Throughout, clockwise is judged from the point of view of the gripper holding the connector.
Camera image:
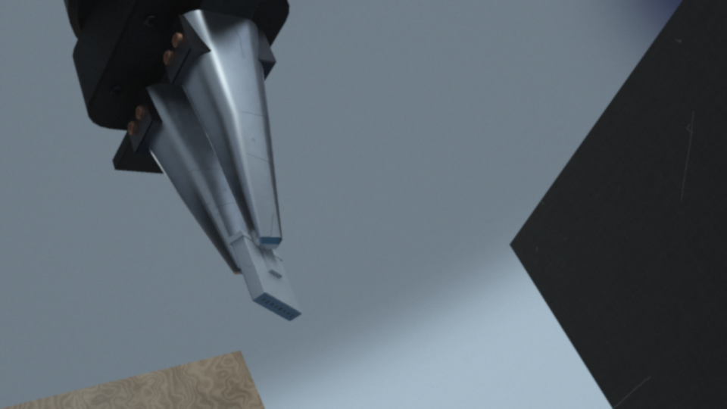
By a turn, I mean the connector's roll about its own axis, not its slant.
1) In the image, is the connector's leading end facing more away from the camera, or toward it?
Toward

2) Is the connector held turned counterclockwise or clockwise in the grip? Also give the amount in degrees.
31 degrees counterclockwise

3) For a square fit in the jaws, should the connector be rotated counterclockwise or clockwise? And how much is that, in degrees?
31 degrees clockwise
